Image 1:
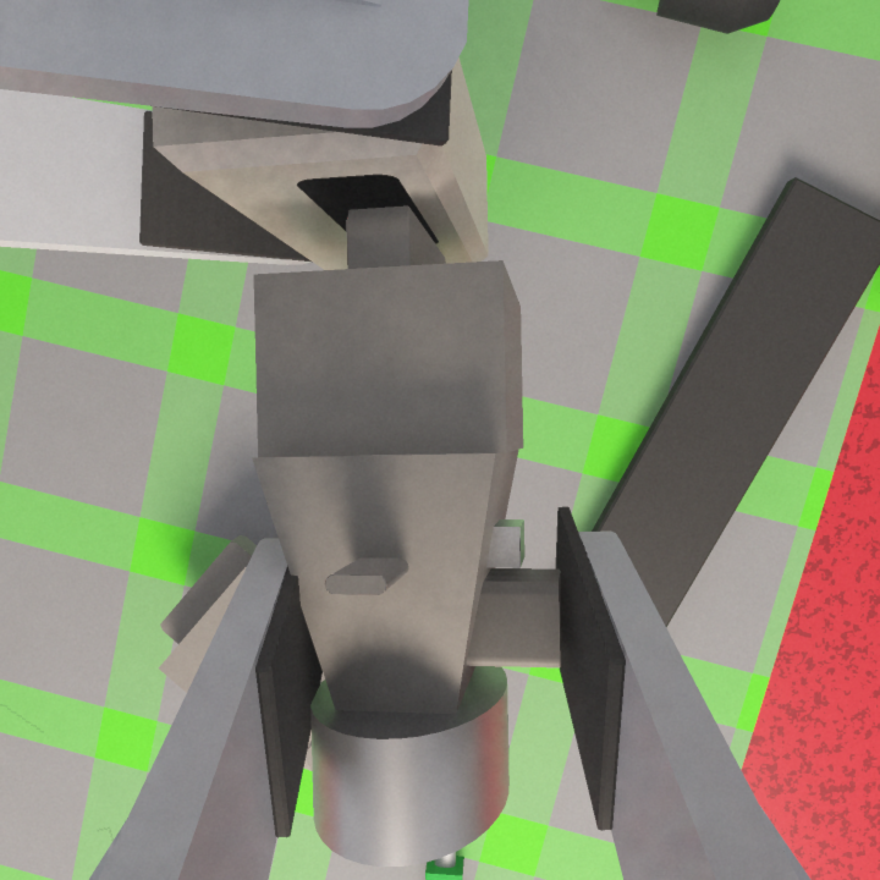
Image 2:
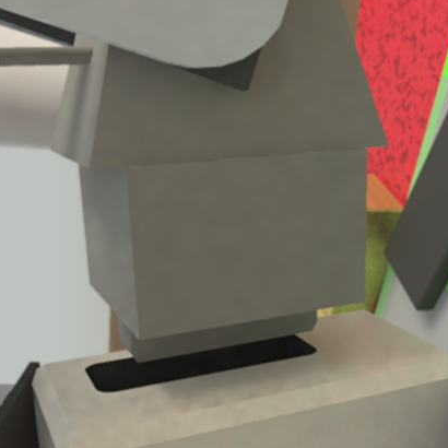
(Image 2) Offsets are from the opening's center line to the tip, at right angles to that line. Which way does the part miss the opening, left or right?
right

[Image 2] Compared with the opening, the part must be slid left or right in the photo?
Left

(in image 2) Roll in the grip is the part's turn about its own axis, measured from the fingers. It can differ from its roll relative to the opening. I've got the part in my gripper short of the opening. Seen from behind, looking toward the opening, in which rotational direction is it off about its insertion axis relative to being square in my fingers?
Counter-clockwise

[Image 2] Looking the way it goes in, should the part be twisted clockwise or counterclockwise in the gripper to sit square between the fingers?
It should be twisted clockwise in the gripper.

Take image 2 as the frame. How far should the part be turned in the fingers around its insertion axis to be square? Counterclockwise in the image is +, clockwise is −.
-9°

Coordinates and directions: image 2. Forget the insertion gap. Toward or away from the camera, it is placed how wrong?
Too far away from the camera

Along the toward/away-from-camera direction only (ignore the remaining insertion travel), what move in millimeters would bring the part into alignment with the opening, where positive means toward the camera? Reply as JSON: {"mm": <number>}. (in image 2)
{"mm": 3.6}

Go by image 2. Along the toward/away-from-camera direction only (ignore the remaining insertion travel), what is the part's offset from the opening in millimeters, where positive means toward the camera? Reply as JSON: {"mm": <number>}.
{"mm": -3.6}
